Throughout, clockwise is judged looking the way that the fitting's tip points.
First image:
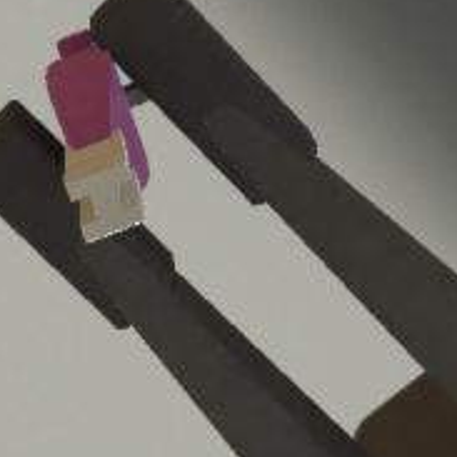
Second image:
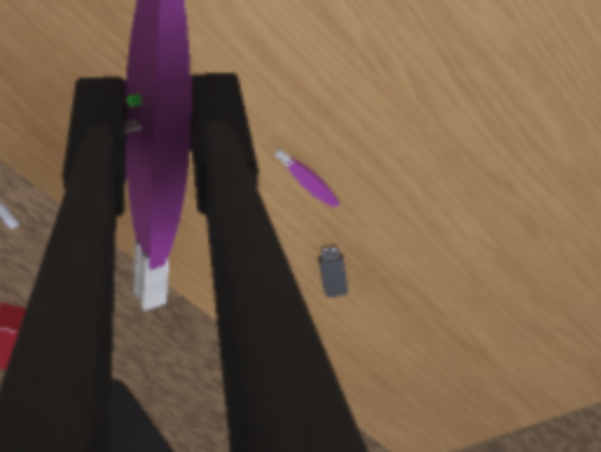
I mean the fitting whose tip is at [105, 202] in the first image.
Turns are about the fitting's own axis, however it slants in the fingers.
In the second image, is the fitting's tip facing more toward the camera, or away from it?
away

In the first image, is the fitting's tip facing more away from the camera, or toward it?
toward

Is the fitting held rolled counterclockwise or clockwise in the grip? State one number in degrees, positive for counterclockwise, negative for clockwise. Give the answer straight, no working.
24.1

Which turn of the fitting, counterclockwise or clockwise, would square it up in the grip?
clockwise
